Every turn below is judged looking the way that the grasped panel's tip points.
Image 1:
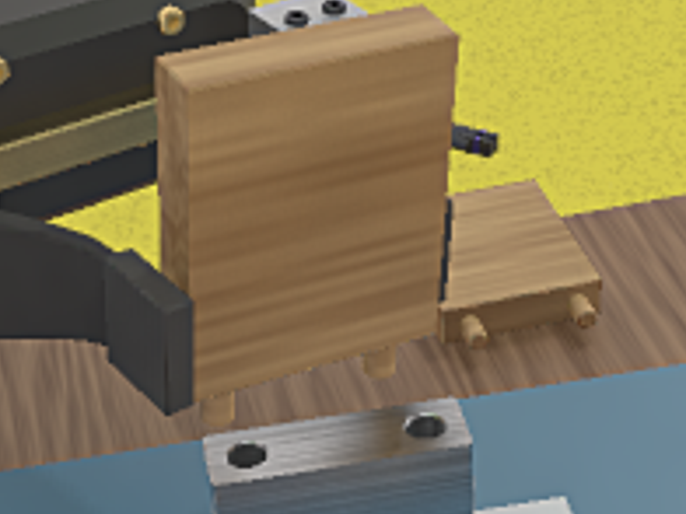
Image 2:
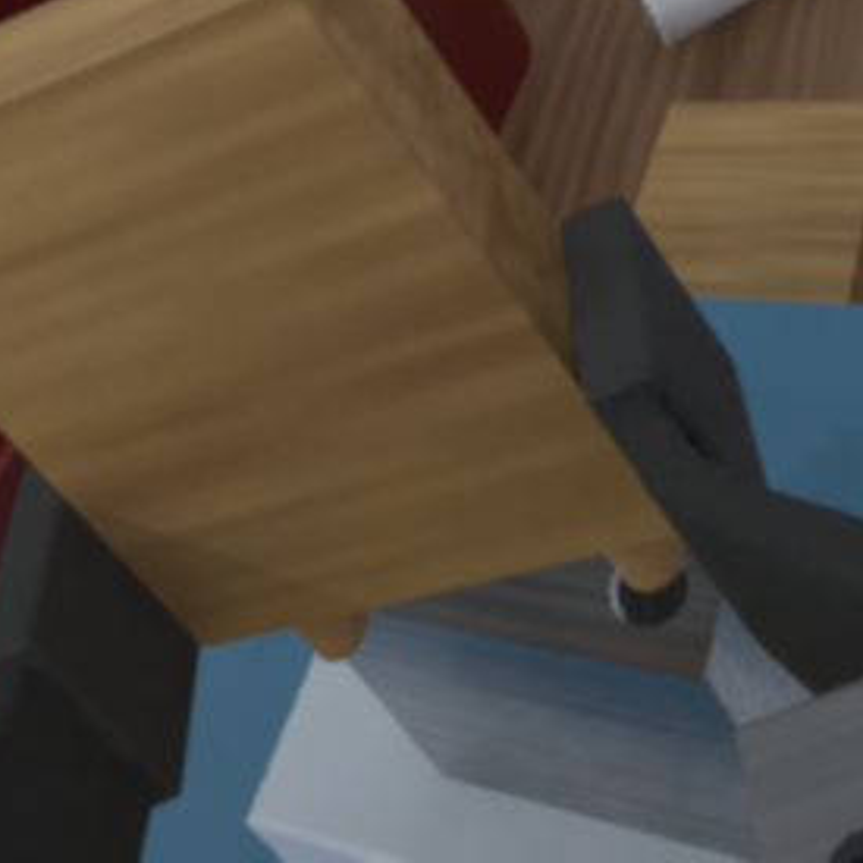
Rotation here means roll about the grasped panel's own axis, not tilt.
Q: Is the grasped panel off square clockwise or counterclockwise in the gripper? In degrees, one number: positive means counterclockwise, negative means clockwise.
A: -9

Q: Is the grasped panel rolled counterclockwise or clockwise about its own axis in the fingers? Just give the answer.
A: clockwise

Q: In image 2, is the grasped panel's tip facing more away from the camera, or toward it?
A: away
